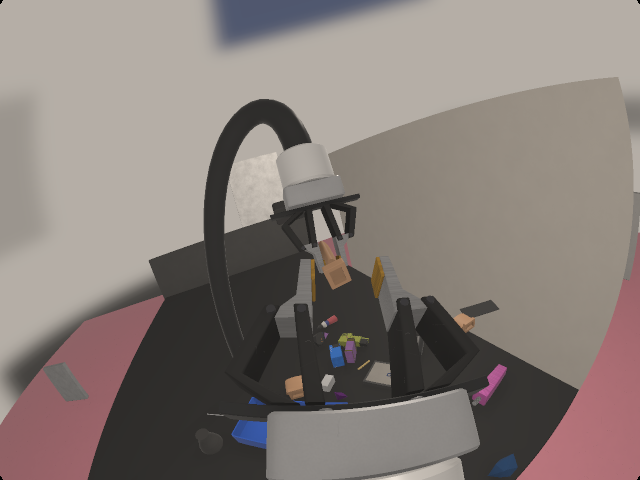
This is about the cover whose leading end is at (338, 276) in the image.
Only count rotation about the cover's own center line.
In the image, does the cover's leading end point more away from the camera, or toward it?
toward

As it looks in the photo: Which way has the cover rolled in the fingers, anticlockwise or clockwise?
anticlockwise

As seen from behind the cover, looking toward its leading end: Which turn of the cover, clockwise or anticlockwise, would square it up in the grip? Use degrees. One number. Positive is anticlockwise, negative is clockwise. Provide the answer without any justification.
13

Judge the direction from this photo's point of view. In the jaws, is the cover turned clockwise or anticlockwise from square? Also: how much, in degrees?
anticlockwise, 13°

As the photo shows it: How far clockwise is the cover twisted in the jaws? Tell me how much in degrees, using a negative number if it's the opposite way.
-13
